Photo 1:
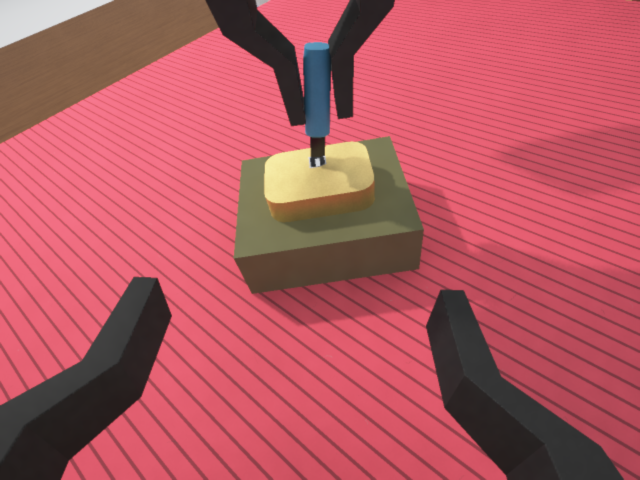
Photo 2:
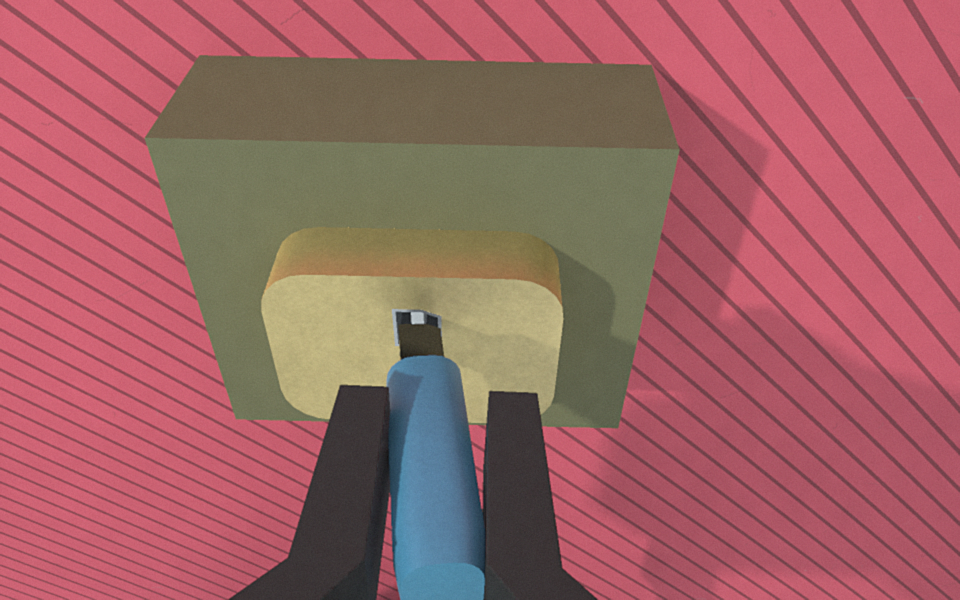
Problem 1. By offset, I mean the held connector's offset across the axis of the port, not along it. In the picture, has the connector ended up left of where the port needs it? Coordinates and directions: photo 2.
No
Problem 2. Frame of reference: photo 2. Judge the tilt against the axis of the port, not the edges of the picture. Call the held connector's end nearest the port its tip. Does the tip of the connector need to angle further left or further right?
Further right
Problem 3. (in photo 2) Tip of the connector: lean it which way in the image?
Right
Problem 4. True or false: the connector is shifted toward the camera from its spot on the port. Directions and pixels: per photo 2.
True
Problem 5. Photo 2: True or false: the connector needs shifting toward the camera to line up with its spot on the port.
False
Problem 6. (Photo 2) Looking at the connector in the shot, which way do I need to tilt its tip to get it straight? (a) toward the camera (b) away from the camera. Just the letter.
a
